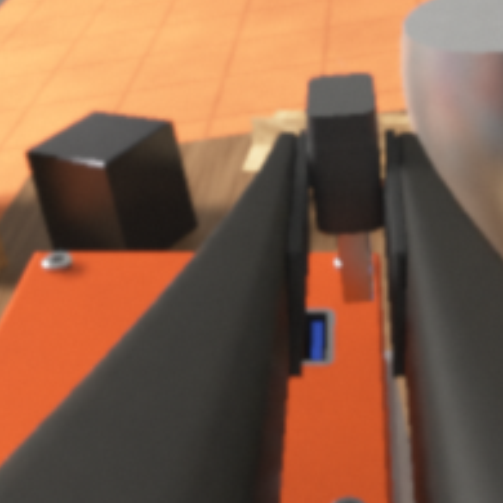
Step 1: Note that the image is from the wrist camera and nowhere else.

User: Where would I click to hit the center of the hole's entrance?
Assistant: (311, 336)
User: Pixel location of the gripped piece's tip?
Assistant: (358, 280)
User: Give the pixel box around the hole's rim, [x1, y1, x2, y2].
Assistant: [293, 312, 328, 361]
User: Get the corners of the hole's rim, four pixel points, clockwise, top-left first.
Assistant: (297, 312), (328, 312), (326, 361), (293, 361)
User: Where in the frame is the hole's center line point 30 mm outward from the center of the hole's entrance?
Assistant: (309, 156)
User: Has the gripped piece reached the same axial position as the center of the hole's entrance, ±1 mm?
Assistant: No
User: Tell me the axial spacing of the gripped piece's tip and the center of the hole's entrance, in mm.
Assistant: 9.8 mm
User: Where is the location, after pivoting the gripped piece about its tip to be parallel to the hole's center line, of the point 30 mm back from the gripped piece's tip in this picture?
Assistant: (358, 93)
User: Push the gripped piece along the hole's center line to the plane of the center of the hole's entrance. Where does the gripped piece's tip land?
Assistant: (358, 337)
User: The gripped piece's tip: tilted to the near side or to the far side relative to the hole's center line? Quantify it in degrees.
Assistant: 0°
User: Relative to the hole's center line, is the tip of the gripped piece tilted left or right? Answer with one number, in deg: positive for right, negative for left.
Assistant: 5
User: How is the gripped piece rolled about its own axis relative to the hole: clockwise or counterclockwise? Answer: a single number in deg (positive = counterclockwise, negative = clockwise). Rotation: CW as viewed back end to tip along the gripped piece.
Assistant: 0
